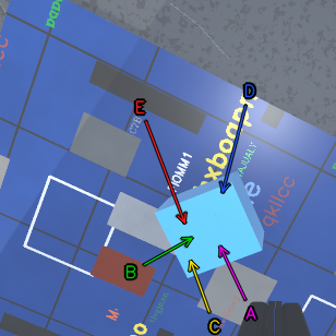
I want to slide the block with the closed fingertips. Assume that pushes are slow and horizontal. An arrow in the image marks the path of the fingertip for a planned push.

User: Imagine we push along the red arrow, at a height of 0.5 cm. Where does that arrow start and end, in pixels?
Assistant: From [145, 121] to [184, 222]

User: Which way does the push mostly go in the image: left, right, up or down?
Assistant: down

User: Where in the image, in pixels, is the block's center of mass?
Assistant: [213, 222]

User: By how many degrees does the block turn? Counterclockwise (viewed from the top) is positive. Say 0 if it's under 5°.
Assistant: 40
